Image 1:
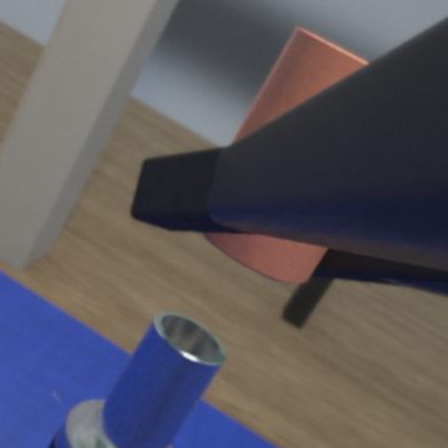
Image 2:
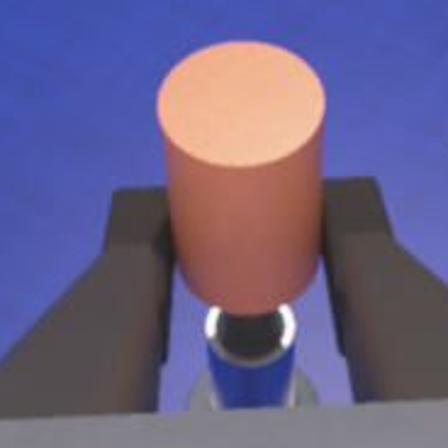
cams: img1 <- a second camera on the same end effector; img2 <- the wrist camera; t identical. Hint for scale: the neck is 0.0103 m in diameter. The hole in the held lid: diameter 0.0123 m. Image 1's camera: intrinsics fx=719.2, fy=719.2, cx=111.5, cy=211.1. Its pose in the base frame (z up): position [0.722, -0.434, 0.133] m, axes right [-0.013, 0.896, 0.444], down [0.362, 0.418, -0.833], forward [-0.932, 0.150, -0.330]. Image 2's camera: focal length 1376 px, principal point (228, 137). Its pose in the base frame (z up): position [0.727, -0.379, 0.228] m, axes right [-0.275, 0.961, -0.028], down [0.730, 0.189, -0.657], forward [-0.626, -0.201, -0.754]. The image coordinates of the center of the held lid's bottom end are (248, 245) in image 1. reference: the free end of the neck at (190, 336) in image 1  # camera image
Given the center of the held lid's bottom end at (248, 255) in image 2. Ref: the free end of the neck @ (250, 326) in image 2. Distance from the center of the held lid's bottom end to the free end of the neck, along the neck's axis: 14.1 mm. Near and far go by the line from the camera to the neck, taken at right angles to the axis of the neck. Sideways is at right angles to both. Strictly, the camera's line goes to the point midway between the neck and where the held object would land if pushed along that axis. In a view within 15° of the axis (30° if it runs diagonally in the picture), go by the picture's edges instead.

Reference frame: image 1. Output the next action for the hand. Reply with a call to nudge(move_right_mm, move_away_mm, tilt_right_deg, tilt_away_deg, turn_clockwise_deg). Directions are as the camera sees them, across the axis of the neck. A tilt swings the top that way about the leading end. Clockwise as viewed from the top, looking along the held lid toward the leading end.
nudge(-0.2, 0.2, 0, 1, 0)
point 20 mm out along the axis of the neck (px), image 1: (273, 202)
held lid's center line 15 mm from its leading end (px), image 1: (315, 135)
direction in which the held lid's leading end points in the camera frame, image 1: [-0.44, 0.83, 0.34]
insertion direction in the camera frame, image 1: [-0.44, 0.83, 0.33]
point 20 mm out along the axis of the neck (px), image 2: (247, 219)
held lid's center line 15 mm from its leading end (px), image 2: (243, 165)
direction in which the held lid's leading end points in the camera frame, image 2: [0.04, 0.65, 0.76]
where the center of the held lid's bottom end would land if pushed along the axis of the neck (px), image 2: (250, 327)
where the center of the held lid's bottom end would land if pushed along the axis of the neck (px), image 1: (191, 337)
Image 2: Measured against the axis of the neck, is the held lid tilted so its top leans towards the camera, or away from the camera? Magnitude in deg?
0°
